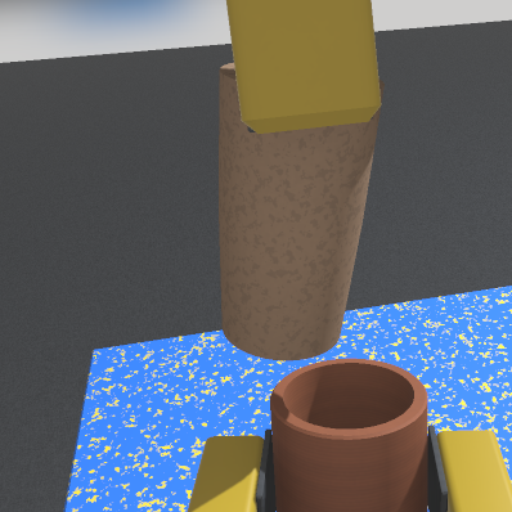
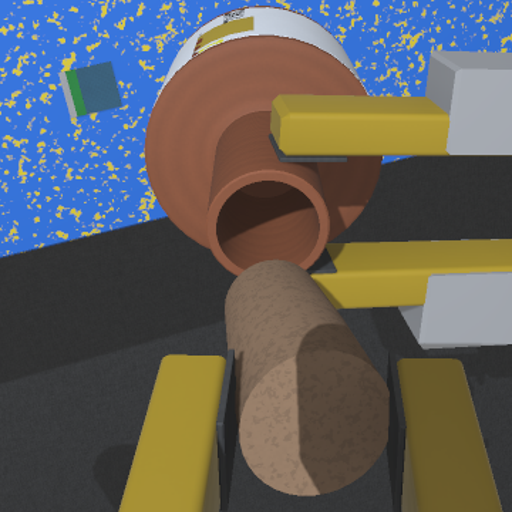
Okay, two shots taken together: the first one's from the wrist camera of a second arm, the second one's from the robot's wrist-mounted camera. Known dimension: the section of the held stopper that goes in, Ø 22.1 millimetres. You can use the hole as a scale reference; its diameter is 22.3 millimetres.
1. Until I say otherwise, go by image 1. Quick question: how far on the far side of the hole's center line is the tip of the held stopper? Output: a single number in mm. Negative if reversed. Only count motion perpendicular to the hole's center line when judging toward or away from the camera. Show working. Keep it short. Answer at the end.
Image 1: tip at (281, 326), hole at (348, 392)
Image 2: tip at (272, 305), hole at (268, 228)
Let g be the gap along the axis, d the offset away from image 1's camera, and s the offset to the right in image 1
s ≈ -10.7 mm
In image 1 it looks 10.7 mm out along the axis: 0.88 g + 0.48 d + 0.02 s = 10.7
In image 2 it looks 0.2 mm across the axis (right is positive): -1.0 d + 0.05 s = 0.2
Solving: g = 12.8 mm, d = -0.7 mm
Answer: -0.7
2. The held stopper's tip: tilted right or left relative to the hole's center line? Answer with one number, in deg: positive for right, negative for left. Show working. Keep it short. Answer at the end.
Tip at (281, 326)
30 mm back along its center line: (296, 151)
If it were straight, that would be at (272, 145)
The difference has a component of 25.0 px right
At about 6.63 px/mm, that's 25.0 / 6.63 = 3.8 mm
Its rear end leans asin(3.8 / 30) = 7° that way, so its tip points left
Answer: -7
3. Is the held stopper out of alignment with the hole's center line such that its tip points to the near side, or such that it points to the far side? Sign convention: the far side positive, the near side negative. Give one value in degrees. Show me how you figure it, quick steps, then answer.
If it were straight, the held stopper would be seen about 67° from end-on
It's seen about 59° from end-on
Its rear end leans 67 - 59 = 8° to the near side, so its tip points to the far side
Answer: 8
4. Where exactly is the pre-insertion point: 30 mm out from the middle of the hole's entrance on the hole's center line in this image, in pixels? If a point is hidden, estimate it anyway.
(343, 222)
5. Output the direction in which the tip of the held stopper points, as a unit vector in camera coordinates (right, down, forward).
[-0.10, 0.93, 0.36]
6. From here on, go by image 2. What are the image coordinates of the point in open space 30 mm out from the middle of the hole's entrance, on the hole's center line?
(271, 305)
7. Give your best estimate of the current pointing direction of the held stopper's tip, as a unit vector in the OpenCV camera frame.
[-0.19, -0.16, 0.97]
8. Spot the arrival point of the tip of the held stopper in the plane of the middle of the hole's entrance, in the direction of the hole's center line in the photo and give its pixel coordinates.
(271, 272)
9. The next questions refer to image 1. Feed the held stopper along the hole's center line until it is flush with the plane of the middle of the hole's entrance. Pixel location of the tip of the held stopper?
(285, 398)
